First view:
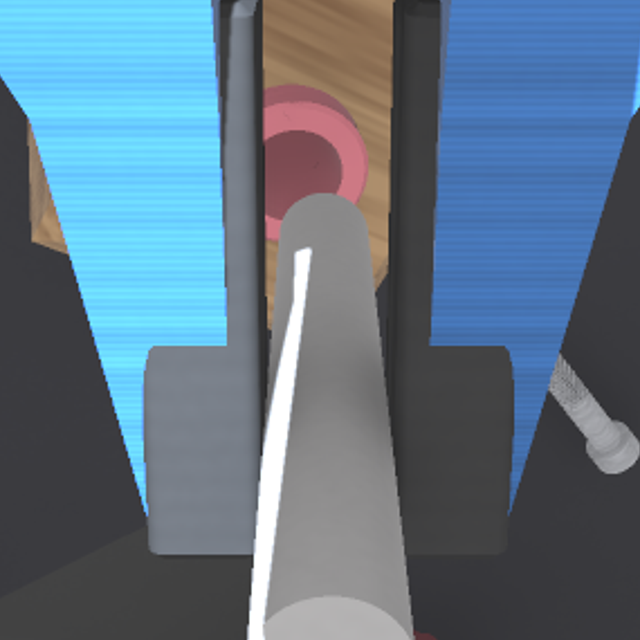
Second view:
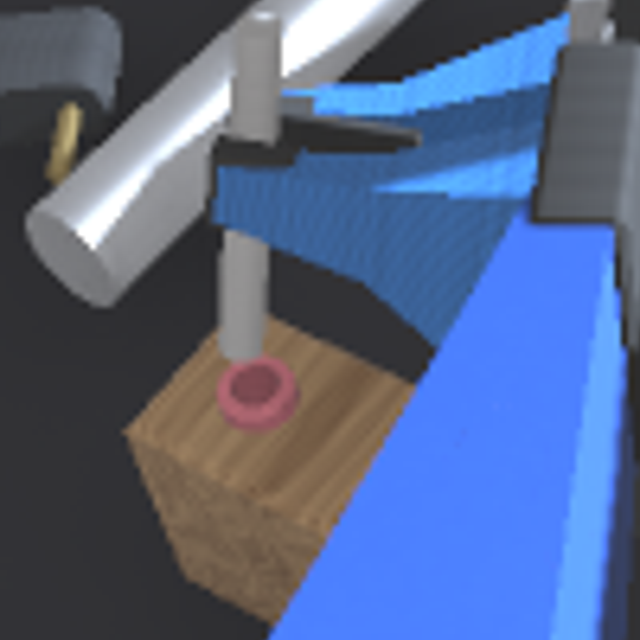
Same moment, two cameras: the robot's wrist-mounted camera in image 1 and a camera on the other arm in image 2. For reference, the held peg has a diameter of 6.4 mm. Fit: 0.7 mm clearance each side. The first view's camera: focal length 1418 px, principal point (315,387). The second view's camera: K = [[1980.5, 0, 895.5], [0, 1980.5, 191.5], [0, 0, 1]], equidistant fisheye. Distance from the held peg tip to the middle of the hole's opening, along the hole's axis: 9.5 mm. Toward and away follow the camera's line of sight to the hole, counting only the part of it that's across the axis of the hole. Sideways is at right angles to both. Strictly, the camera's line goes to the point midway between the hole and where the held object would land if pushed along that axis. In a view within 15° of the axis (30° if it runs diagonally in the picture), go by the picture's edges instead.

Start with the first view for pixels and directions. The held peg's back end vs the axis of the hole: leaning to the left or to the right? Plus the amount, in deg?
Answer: 6° left
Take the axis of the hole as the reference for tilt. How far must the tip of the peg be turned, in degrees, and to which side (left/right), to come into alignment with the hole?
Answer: 6 degrees, left
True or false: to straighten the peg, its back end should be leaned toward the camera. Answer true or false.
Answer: false
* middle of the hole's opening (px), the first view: (293,176)
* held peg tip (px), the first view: (323,236)
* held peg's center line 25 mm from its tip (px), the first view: (326,371)
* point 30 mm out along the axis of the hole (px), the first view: (374,401)
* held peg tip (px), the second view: (241,346)
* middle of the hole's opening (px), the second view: (255,385)
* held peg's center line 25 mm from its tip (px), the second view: (248,206)
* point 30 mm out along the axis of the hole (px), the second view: (212,245)
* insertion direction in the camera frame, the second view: [-0.05, 0.70, 0.72]
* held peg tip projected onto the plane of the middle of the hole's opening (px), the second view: (254,388)
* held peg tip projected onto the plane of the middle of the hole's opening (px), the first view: (301,176)
